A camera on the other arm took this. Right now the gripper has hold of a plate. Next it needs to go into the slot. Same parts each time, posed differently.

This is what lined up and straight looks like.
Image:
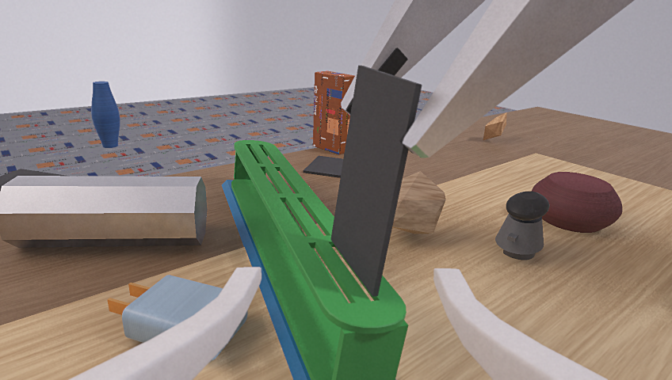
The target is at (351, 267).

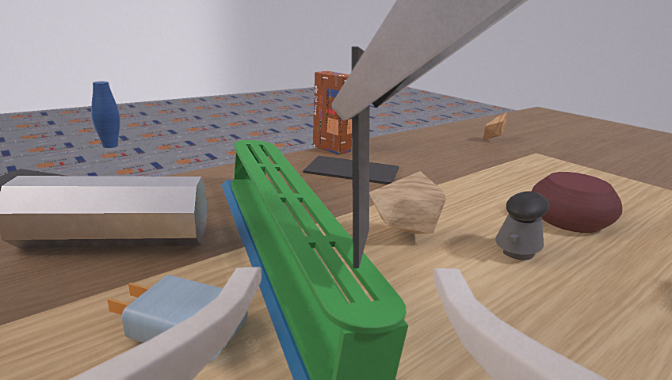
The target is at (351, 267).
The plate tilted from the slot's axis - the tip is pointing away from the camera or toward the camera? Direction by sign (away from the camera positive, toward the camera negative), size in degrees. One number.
-5
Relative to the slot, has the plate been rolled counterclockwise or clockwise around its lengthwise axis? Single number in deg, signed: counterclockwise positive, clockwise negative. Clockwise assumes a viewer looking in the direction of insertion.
-30
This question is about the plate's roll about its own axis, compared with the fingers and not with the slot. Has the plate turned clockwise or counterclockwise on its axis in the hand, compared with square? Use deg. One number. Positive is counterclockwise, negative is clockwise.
9

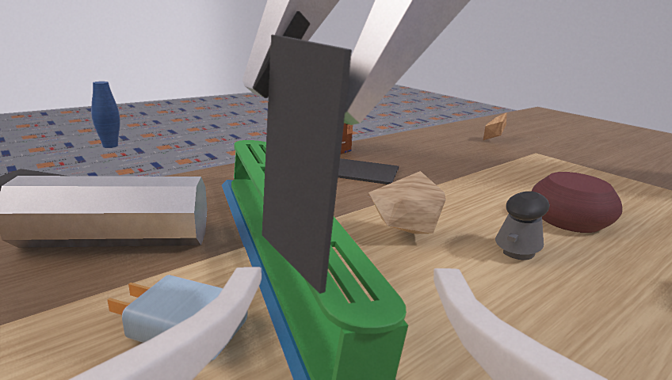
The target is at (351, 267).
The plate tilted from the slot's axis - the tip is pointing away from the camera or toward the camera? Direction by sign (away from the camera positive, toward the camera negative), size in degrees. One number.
1
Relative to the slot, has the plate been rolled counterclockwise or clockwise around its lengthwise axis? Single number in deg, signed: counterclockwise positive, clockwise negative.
13
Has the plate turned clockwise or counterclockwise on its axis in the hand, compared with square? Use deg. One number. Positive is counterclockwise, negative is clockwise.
-11

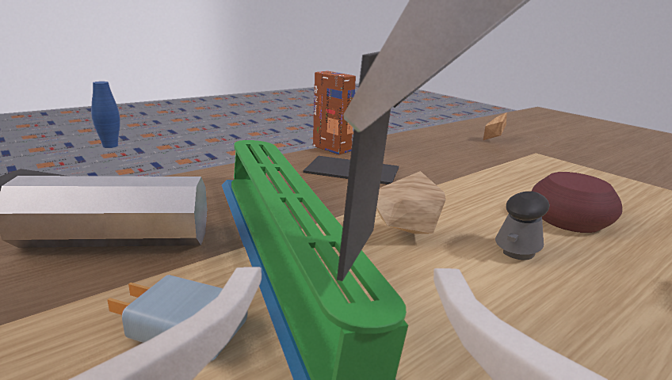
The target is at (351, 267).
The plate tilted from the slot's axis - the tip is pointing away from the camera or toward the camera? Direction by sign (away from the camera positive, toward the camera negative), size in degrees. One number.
2
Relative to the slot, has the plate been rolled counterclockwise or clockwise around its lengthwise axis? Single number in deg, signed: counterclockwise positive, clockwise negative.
-39
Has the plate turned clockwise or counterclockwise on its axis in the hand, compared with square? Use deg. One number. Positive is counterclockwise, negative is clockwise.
0

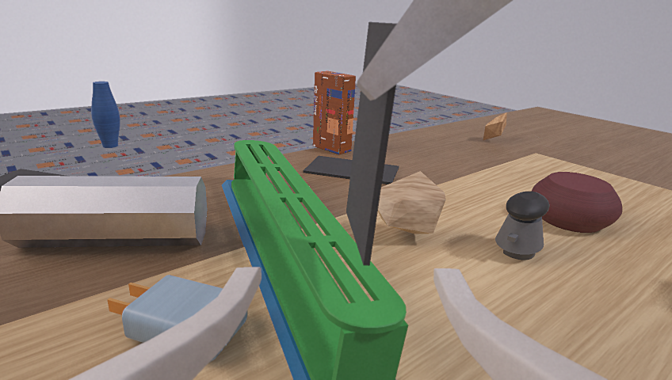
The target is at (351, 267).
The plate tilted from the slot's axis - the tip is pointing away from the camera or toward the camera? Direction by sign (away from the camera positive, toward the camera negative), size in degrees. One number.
1
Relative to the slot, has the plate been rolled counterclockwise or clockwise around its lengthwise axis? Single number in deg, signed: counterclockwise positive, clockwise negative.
-15
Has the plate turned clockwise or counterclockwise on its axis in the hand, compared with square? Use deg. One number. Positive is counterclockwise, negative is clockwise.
18

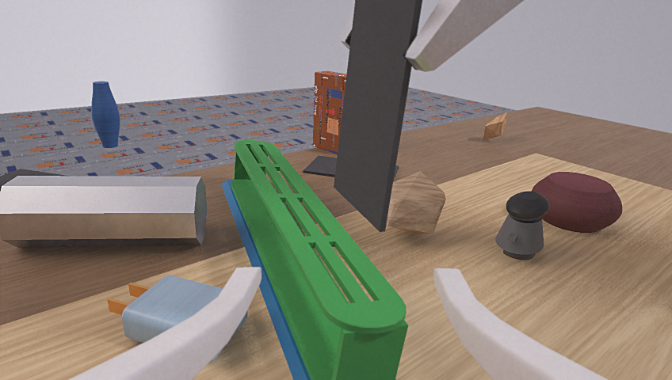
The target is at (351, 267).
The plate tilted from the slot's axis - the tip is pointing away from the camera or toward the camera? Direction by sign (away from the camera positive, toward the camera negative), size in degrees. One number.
0
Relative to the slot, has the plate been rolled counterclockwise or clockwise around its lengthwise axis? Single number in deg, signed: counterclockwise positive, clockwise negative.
0
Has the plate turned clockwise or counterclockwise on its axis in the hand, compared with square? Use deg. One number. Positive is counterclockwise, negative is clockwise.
0

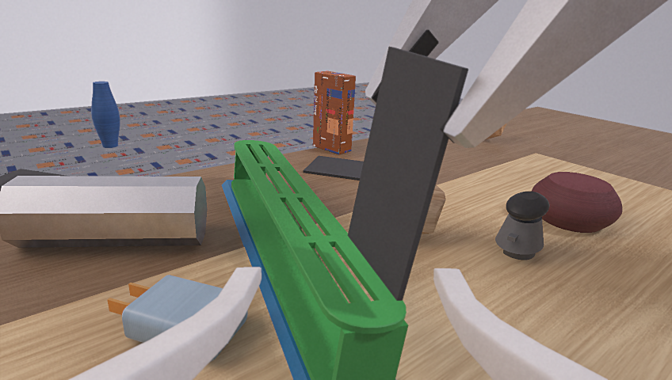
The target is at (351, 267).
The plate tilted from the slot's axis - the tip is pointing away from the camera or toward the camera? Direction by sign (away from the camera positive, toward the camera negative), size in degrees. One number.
1
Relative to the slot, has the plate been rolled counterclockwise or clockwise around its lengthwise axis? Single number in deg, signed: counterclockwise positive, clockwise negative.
0
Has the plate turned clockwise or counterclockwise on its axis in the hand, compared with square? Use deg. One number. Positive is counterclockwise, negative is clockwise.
0

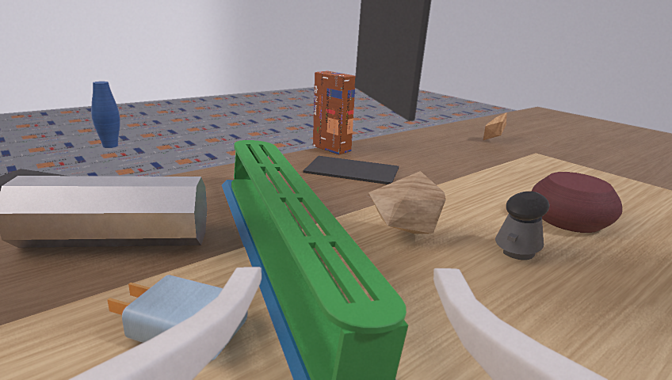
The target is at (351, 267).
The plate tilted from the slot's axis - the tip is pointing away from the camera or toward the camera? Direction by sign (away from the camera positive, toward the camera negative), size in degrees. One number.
7
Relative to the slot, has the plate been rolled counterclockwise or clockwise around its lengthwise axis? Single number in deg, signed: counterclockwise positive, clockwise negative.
0
